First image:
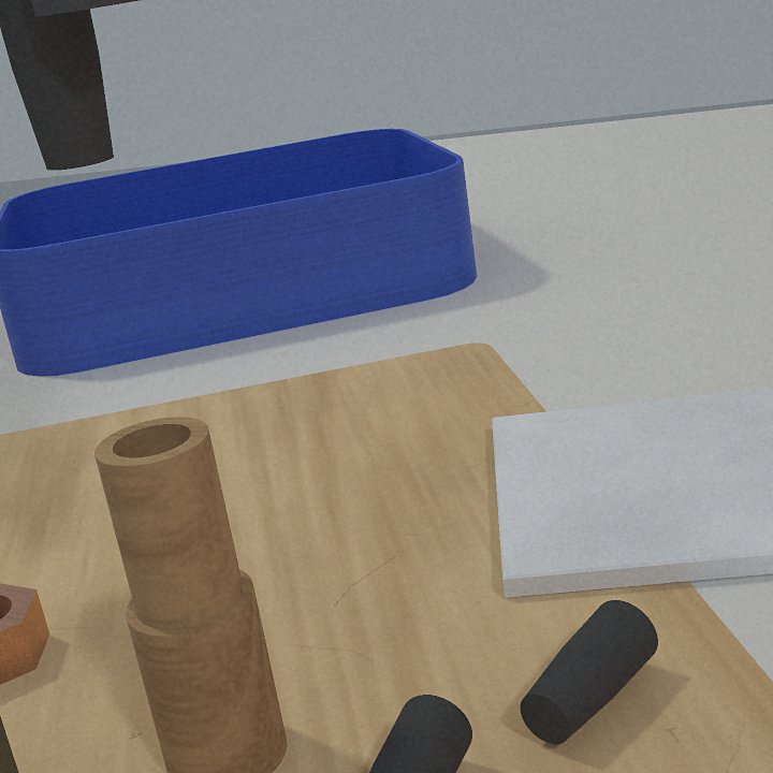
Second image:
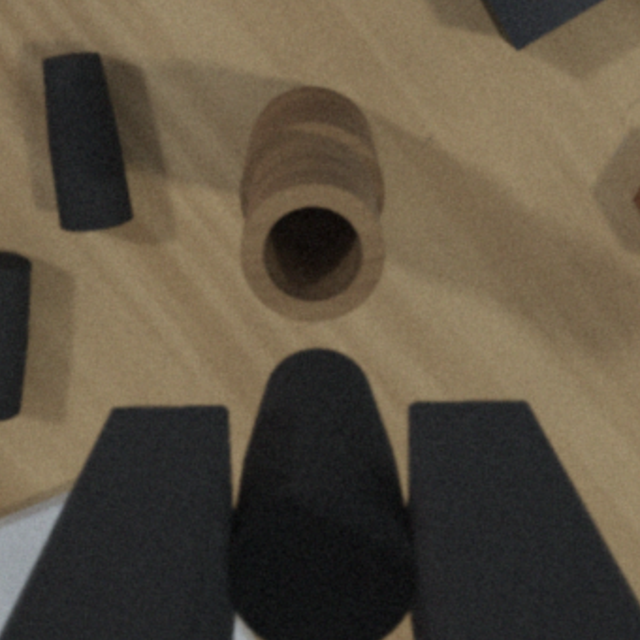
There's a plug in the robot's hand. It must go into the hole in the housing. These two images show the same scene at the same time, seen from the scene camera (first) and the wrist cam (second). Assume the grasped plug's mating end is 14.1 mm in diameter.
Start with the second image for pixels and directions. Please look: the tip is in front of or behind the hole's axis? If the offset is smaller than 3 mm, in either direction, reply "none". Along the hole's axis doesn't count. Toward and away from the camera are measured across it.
none
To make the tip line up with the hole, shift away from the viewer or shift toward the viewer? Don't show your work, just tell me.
away
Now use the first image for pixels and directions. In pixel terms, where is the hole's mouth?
(151, 440)
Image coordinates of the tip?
(80, 162)
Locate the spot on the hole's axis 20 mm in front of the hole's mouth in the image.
(127, 339)
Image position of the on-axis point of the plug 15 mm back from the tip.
(58, 71)
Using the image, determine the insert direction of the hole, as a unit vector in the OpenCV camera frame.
[0.14, 0.92, 0.36]
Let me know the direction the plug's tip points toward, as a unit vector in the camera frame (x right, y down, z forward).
[0.14, 0.92, 0.36]
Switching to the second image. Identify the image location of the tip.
(317, 397)
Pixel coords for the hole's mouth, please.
(312, 254)
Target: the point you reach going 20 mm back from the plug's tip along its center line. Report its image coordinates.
(319, 492)
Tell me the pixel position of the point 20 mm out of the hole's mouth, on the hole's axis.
(313, 300)
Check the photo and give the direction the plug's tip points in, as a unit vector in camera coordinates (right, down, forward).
[0.03, -0.31, 0.95]
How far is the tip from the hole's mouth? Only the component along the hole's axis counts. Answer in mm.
52 mm
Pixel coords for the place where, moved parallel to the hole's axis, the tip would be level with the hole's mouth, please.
(315, 249)
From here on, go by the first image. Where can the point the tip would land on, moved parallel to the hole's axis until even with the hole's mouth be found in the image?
(147, 441)
